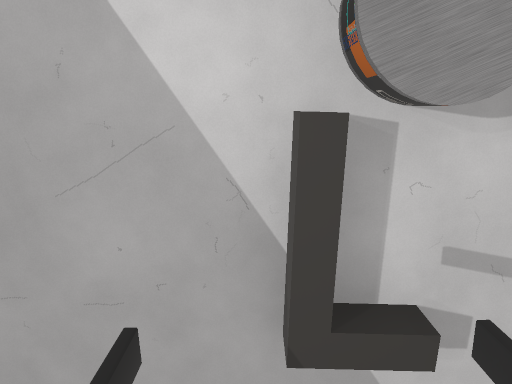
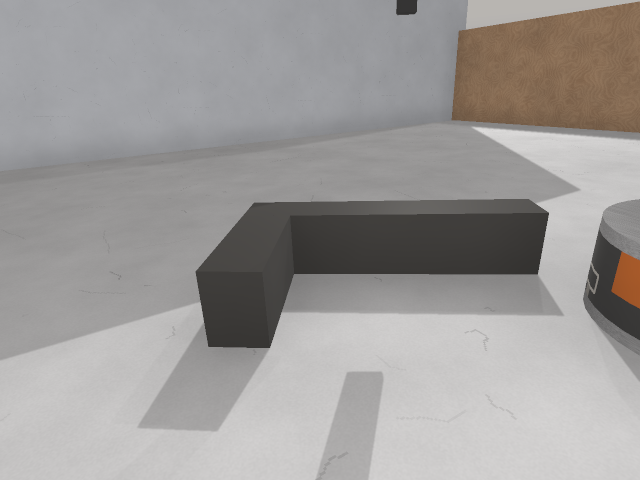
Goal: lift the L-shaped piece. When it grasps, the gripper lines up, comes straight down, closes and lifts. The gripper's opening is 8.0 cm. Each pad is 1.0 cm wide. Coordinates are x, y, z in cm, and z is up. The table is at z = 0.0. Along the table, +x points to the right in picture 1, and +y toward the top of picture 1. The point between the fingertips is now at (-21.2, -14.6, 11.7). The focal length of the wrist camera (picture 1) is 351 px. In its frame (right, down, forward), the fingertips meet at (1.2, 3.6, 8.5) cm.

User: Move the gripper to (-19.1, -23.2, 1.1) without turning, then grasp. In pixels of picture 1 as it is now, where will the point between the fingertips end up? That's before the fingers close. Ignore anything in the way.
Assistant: (312, 352)

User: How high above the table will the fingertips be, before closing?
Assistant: 1.1 cm

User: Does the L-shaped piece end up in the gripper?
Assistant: No.

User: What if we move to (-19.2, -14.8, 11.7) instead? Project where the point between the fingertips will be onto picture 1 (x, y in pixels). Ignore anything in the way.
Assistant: (389, 349)
